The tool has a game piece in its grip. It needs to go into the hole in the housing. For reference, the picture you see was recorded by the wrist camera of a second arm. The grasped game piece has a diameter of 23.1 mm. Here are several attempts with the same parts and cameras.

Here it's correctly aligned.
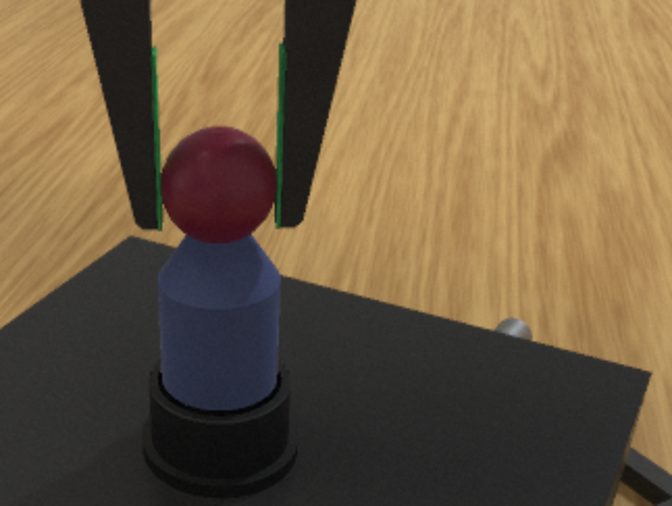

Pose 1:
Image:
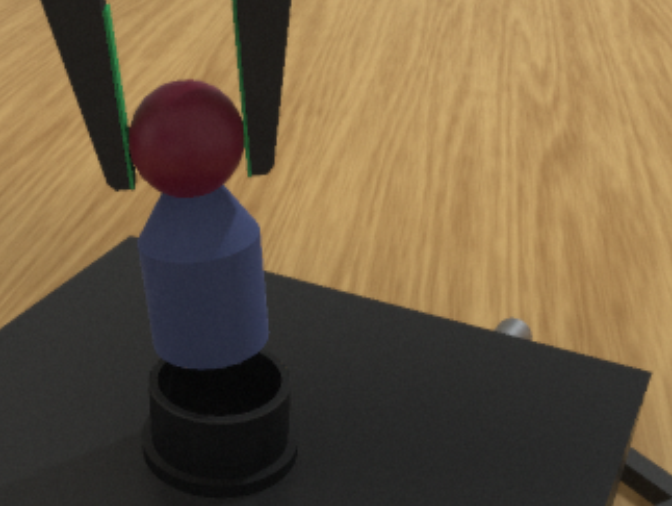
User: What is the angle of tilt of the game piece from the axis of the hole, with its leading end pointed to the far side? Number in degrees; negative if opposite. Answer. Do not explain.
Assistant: -2
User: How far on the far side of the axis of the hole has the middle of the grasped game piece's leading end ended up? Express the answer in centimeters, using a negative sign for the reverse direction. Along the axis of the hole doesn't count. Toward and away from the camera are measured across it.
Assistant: 0.27
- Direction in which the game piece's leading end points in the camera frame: [0.14, 0.86, 0.49]
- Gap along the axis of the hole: 0.75 cm

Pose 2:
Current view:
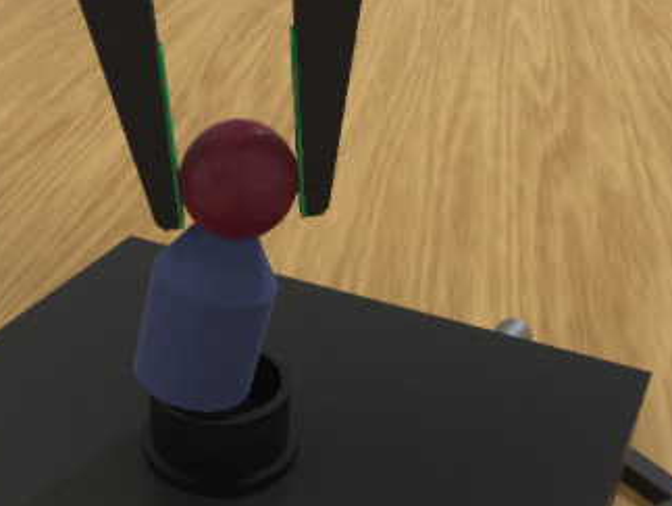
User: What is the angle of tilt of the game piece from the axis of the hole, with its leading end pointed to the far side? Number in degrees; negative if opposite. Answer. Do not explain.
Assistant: -2
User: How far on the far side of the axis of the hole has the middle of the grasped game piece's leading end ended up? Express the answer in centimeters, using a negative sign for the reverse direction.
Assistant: -0.48
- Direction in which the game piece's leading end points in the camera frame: [-0.17, 0.84, 0.51]
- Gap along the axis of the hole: 0.37 cm
